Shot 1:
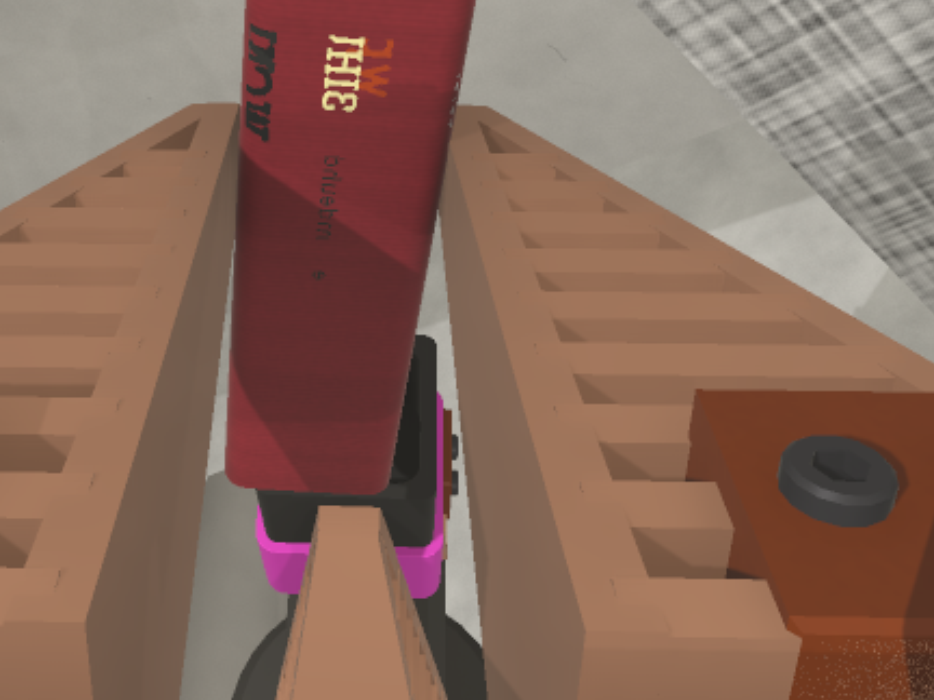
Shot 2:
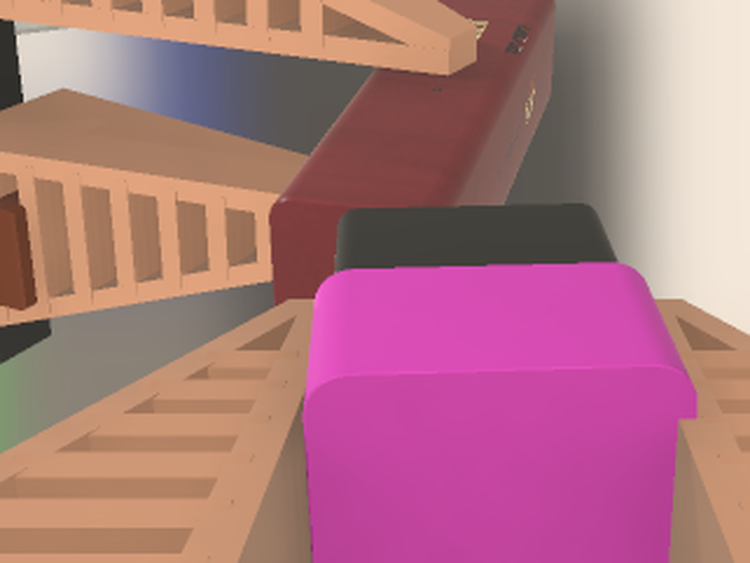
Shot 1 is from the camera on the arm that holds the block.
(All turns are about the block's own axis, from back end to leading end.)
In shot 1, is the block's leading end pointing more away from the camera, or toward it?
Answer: away
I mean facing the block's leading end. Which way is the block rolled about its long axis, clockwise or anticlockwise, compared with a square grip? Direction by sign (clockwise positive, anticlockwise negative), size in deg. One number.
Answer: 0
